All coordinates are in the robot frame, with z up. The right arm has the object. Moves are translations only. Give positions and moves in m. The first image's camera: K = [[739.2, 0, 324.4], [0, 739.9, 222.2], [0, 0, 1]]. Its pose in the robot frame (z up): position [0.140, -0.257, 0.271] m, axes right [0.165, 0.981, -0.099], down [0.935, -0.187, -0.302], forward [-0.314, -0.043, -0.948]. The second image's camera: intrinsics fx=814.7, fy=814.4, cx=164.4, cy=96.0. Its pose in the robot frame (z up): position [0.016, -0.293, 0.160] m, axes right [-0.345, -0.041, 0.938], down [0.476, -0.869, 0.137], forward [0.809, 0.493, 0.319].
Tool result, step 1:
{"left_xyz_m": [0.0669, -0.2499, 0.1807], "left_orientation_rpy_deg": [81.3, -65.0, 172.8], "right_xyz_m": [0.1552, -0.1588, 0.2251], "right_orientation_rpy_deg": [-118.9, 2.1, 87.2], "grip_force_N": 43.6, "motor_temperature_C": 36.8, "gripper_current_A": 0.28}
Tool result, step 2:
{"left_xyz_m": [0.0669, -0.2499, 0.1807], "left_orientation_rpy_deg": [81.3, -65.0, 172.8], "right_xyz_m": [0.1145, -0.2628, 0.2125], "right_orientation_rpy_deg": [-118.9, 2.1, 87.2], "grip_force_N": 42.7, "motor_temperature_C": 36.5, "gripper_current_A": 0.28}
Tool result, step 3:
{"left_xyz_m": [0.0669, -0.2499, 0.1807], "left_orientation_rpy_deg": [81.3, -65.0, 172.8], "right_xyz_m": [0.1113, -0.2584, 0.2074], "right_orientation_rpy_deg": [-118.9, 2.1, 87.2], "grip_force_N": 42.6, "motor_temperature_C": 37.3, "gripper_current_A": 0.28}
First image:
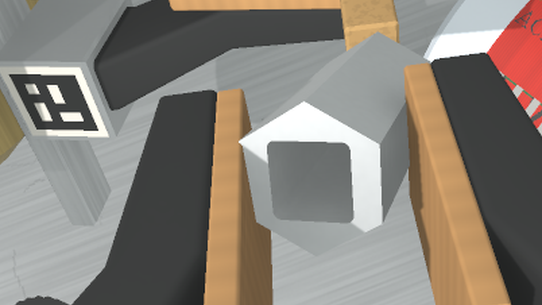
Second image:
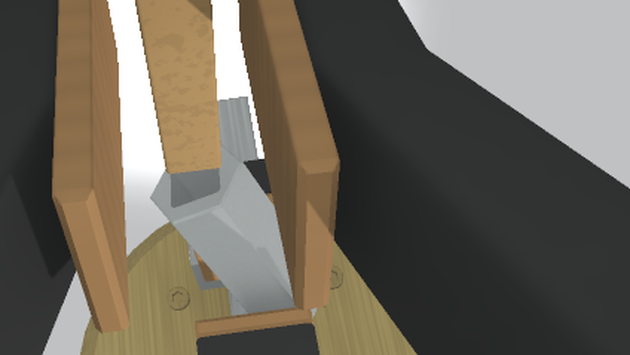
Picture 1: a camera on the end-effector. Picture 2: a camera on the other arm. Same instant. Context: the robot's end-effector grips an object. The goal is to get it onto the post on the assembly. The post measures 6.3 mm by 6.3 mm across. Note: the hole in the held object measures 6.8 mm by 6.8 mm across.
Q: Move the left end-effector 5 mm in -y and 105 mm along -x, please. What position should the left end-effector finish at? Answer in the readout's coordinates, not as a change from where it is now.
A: [-0.0381, -0.2549, 0.1807]
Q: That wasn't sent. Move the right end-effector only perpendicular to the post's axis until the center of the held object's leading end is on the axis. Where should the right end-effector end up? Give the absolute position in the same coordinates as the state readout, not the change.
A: [0.1113, -0.2584, 0.2075]
